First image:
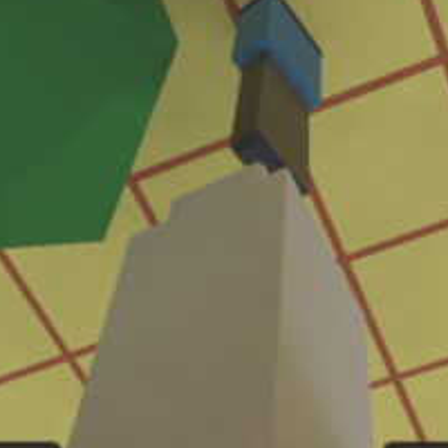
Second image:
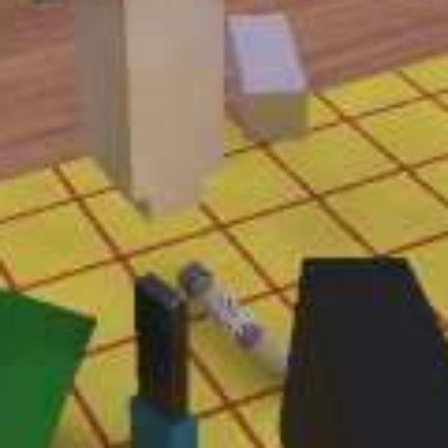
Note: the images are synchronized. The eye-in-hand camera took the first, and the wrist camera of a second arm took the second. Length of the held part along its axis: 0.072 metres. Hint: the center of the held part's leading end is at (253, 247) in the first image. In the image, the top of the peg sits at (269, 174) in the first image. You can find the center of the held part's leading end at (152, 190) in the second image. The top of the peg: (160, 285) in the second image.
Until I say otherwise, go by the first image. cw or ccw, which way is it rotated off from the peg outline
cw
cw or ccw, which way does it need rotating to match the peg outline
ccw
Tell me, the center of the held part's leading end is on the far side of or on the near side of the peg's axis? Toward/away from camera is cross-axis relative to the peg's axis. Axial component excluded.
Near side
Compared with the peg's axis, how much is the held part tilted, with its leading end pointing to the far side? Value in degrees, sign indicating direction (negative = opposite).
0
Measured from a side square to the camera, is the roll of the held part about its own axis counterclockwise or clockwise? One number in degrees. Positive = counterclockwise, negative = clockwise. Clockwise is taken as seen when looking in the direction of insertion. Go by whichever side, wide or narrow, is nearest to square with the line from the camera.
32
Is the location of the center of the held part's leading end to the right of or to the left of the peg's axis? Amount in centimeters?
0.14 cm left
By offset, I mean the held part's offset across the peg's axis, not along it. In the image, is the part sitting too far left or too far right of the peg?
Left
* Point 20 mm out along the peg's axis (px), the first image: (264, 233)
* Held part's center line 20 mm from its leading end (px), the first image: (245, 326)
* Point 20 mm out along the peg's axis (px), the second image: (158, 219)
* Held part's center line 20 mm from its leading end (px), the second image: (150, 115)
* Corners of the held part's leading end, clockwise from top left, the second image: (102, 174), (155, 157), (203, 205), (148, 224)
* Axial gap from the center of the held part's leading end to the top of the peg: 2.72 cm
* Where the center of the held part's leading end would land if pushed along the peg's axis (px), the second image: (154, 281)
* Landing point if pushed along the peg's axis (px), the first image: (261, 165)
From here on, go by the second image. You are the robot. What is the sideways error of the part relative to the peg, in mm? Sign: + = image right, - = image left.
-1.4 mm
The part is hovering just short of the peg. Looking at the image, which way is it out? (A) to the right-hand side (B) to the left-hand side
B
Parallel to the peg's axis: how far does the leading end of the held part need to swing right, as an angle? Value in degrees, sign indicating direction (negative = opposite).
0
